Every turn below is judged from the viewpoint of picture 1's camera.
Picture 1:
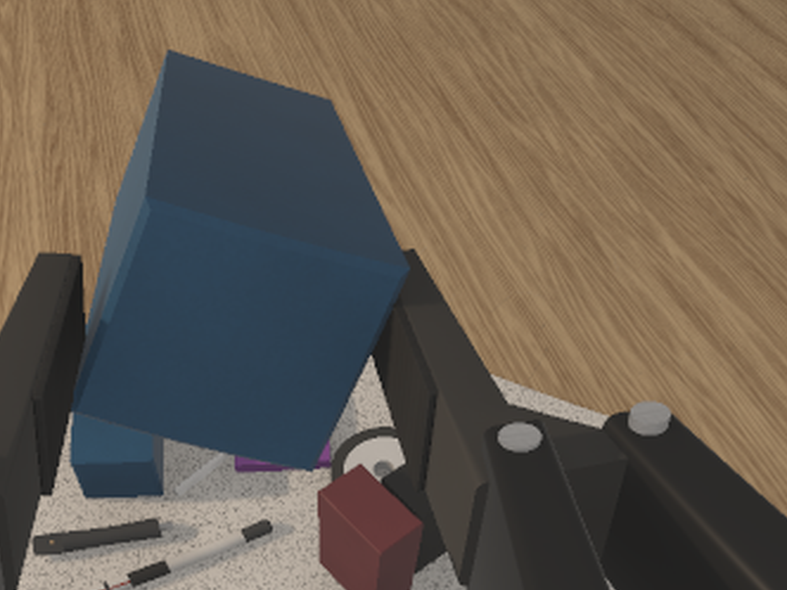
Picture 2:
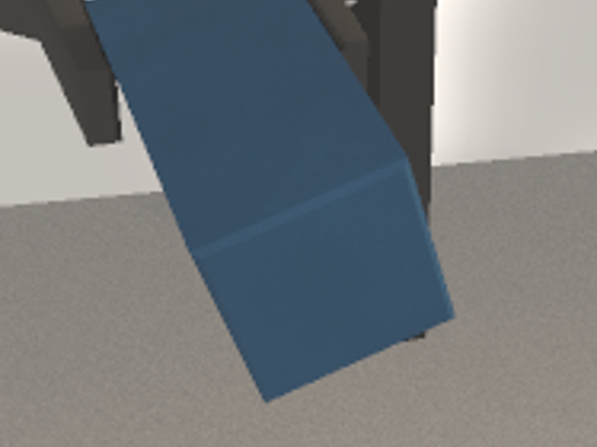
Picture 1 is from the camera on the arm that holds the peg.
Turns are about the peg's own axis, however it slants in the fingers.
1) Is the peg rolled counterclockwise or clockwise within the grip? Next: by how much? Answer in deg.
18° clockwise
